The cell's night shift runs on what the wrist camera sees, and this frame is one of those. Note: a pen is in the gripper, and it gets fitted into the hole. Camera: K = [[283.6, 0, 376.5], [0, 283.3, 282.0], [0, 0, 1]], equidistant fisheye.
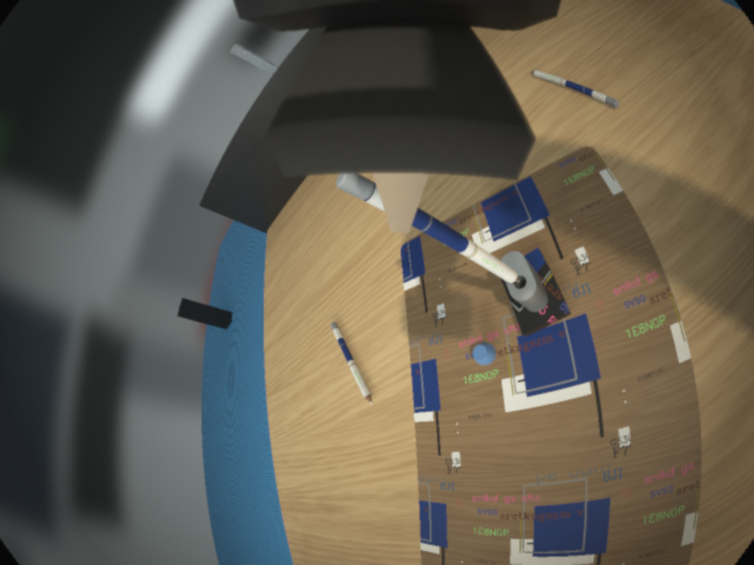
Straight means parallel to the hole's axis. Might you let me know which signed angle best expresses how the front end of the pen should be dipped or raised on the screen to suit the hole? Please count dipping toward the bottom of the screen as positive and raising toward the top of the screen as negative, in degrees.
-2.9°
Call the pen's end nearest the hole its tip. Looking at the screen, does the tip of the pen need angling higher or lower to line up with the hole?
Higher
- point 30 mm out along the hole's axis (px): (505, 268)
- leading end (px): (518, 281)
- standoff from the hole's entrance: 0.29 cm
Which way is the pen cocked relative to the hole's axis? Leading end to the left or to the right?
right
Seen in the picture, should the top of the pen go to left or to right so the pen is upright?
right
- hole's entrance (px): (519, 282)
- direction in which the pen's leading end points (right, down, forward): [0.80, 0.29, 0.53]
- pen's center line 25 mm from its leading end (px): (502, 270)
